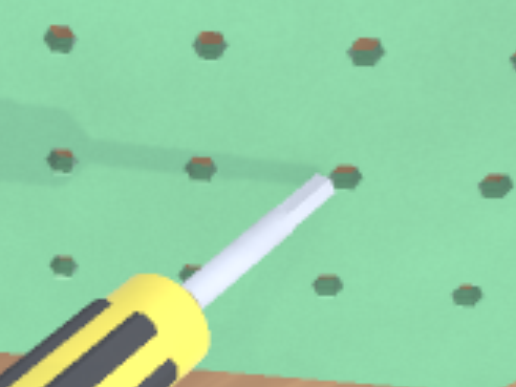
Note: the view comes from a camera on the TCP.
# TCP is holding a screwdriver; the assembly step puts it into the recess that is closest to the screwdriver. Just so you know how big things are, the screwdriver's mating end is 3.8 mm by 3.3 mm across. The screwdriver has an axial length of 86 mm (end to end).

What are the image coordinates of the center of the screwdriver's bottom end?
(322, 186)
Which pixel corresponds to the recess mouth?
(345, 178)
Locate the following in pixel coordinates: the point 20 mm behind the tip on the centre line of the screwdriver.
(236, 259)
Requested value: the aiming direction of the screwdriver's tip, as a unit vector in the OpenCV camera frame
[0.67, -0.52, 0.53]
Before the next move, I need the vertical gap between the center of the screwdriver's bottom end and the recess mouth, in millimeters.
2
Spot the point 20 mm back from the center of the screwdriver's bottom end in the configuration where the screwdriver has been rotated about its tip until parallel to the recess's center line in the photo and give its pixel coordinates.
(323, 283)
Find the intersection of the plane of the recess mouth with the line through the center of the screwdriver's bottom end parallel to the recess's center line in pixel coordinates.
(322, 177)
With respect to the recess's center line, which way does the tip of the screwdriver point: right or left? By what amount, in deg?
30.5° right
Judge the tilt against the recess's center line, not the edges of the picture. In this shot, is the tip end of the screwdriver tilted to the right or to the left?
It's tilted to the right.
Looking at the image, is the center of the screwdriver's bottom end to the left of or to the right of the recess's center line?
Left
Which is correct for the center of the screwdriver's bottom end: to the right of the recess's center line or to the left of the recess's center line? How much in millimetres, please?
3 mm left
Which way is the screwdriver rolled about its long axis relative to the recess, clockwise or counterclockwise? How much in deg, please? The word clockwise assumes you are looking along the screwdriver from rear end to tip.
Hard to tell from this view: somewhere between 26.0° clockwise and 5.0° counterclockwise. A closer look or another angle would help.
